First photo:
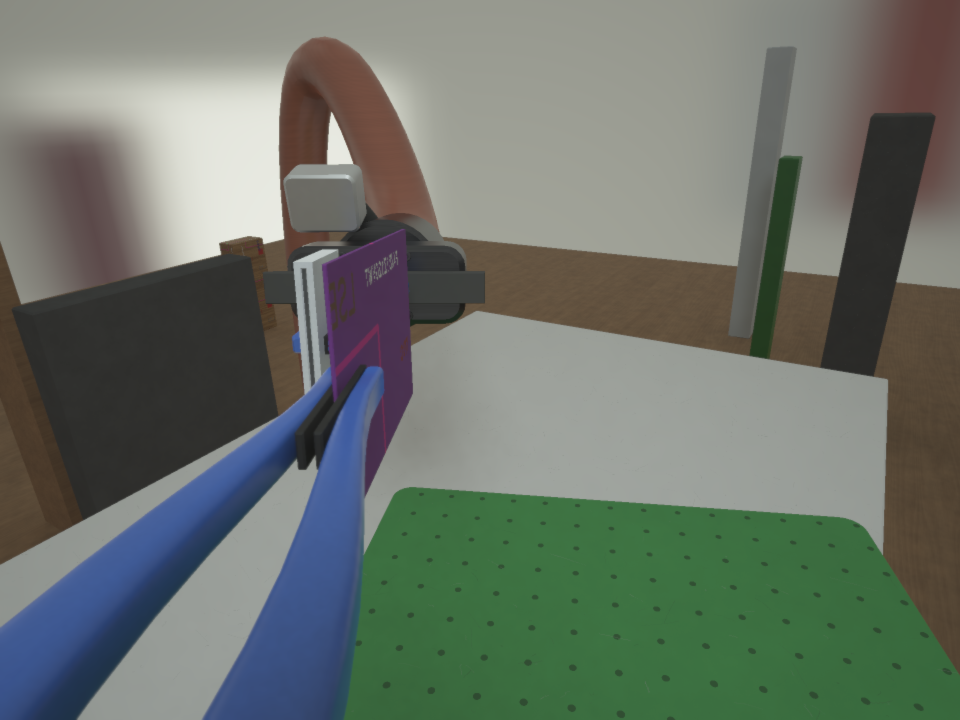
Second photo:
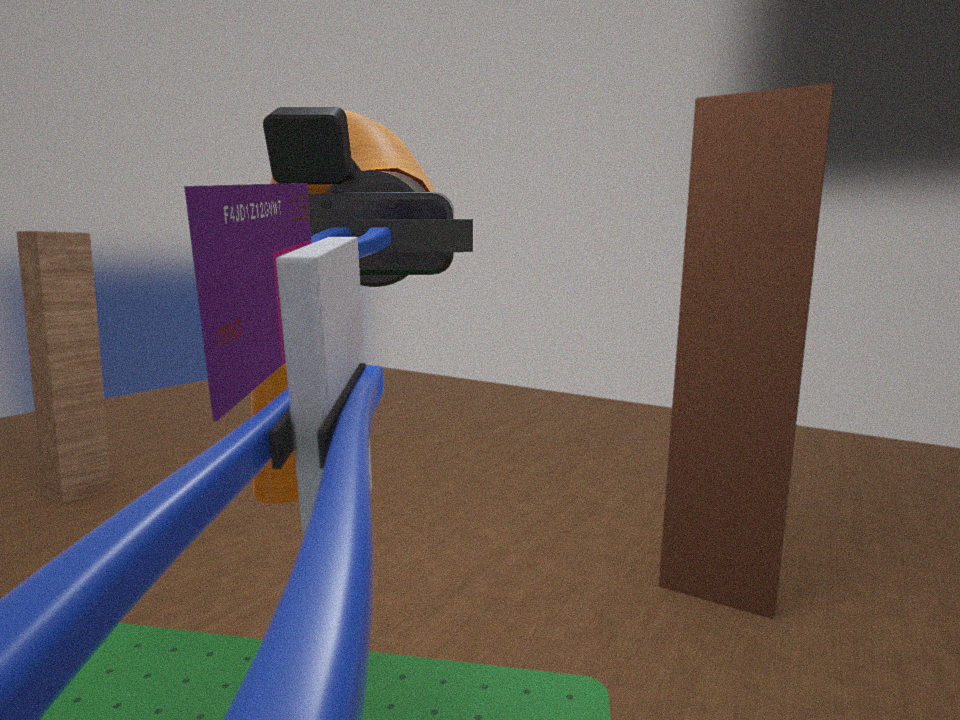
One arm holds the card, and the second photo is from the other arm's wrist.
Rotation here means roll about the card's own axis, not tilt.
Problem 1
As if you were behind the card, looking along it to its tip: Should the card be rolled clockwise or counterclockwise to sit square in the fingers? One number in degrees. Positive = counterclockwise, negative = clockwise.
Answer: -1
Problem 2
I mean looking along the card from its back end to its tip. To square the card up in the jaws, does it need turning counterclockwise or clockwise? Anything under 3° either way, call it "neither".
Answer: neither
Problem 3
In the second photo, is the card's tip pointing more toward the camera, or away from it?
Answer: toward
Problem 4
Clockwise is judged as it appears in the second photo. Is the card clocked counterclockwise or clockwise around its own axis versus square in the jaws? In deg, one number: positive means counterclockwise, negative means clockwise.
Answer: -1
